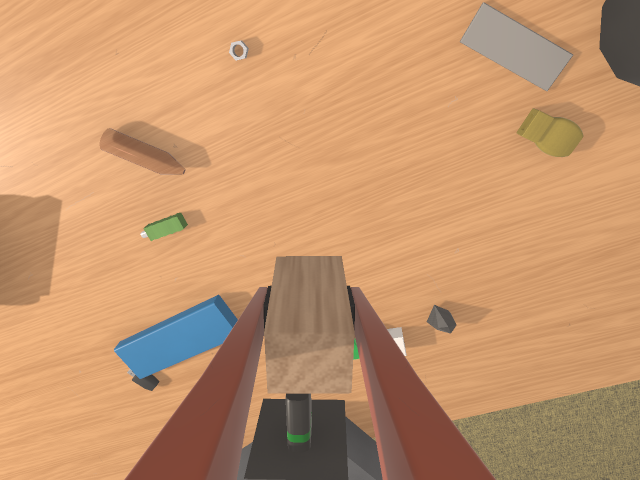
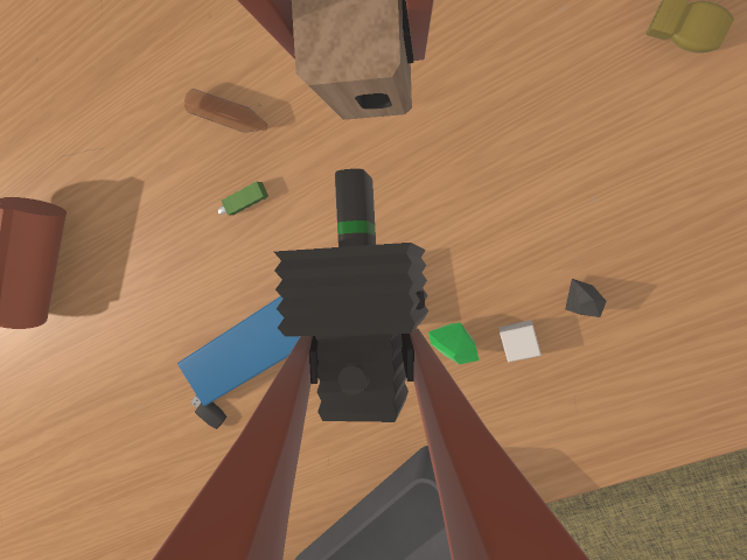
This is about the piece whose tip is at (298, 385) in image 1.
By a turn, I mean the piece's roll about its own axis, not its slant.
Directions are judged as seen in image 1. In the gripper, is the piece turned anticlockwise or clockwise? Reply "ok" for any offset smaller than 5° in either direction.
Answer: Clockwise

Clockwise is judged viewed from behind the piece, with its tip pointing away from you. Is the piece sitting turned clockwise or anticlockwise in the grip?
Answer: Anticlockwise

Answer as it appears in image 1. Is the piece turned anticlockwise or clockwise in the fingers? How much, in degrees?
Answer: Clockwise, 13°
